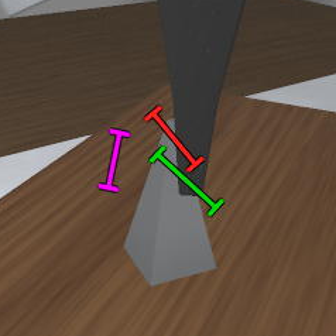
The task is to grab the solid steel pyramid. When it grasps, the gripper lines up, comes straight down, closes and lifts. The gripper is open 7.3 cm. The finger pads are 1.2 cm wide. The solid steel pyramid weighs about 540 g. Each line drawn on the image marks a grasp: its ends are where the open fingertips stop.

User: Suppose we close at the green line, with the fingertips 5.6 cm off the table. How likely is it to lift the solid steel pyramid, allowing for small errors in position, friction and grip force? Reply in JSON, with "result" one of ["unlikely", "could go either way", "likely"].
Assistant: {"result": "likely"}
